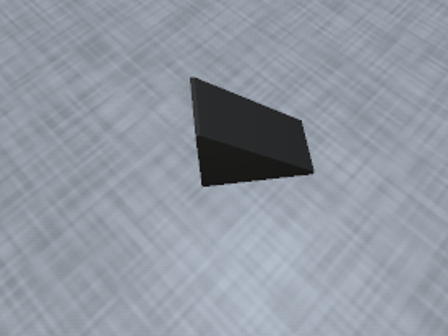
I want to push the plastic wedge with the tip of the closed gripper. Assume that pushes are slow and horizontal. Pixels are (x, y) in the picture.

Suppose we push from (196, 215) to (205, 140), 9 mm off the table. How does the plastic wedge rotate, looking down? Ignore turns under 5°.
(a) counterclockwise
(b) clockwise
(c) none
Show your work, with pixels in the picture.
In the picture, it goes mostly up.
The center of mass is at (238, 139). Projected to the push's height, it's at (237, 147).
The push's line passes left of the center of mass.
Pushing up, left of the center of mass, turns it clockwise.
Answer: b
